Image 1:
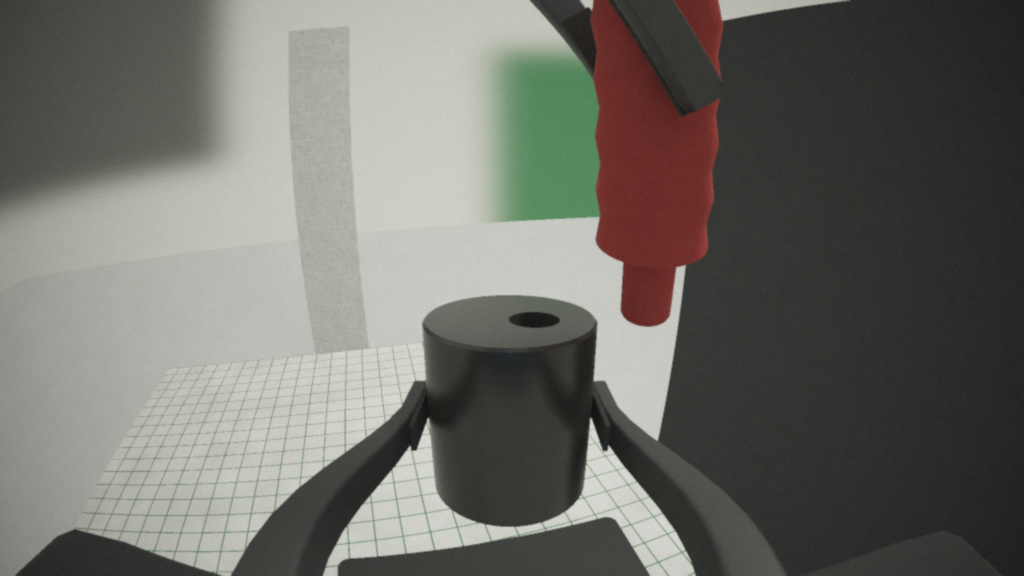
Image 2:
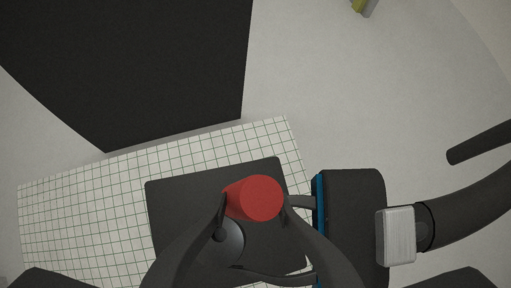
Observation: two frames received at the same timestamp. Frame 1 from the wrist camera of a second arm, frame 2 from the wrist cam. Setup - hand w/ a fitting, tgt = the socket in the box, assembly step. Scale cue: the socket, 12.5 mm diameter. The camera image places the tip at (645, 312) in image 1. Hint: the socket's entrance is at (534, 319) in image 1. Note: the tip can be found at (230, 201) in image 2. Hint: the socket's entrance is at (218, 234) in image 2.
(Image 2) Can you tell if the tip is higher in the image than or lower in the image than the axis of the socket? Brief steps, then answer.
Tip at (230, 201), socket at (218, 234)
Gap along the axis ≈ 4.4 mm
Pushed straight in, it lands at (231, 202)
Its miss has a component of 32.5 px up in the image
Scale that way ≈ 1.3 px/mm
Offset = 32.5 / 1.3 = 25.0 mm
So: Higher
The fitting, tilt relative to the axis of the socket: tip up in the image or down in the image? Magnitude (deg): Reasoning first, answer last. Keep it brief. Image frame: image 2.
Tip at (230, 201)
50 mm back along its center line: (250, 199)
If it were straight, that would be at (222, 190)
The difference has a component of 7.9 px down in the image
At about 1.84 px/mm, that's 7.9 / 1.84 = 4.3 mm
Its tail end leans asin(4.3 / 50) = 5° that way, so its tip points up in the image
So: 5 deg up
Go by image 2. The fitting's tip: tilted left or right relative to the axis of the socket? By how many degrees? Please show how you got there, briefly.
Tip at (230, 201)
50 mm back along its center line: (250, 199)
If it were straight, that would be at (222, 190)
The difference has a component of 28.5 px right
At about 1.86 px/mm, that's 28.5 / 1.86 = 15.3 mm
Its tail end leans asin(15.3 / 50) = 18° that way, so its tip points left
So: 18 deg left
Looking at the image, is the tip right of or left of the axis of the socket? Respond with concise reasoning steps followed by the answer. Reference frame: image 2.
Tip at (230, 201), socket at (218, 234)
Gap along the axis ≈ 4.4 mm
Pushed straight in, it lands at (231, 202)
Its miss has a component of 11.6 px right
Scale that way ≈ 1.31 px/mm
Offset = 11.6 / 1.31 = 8.9 mm
So: Right
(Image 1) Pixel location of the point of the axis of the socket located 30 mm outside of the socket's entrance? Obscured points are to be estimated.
(535, 194)
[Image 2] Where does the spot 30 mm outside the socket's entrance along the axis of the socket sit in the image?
(212, 235)
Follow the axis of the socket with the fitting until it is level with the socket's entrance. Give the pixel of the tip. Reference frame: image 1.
(643, 330)
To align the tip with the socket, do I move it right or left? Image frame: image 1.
Left
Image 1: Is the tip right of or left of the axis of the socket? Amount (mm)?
26.1 mm right
